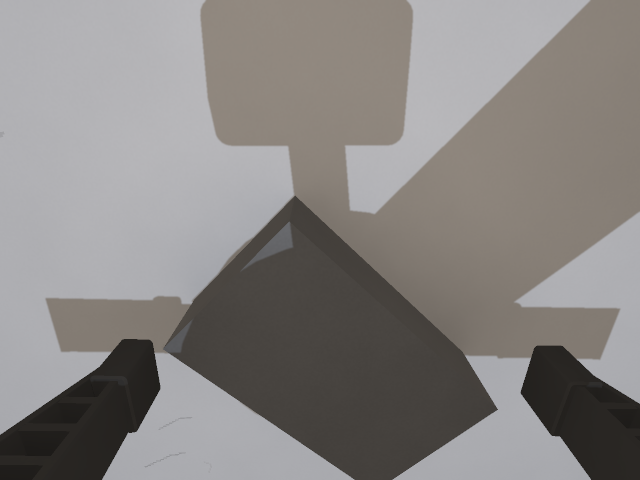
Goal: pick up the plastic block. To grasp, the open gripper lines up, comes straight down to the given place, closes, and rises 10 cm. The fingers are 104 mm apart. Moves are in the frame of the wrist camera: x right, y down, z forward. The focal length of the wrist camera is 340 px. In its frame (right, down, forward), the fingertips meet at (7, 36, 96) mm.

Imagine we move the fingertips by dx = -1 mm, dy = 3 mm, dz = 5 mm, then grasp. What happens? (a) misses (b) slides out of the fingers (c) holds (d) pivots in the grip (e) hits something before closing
c

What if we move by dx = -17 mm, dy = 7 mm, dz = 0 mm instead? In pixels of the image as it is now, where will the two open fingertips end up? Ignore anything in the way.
(96, 389) and (466, 394)

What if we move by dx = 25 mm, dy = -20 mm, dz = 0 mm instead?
(245, 293) and (612, 300)
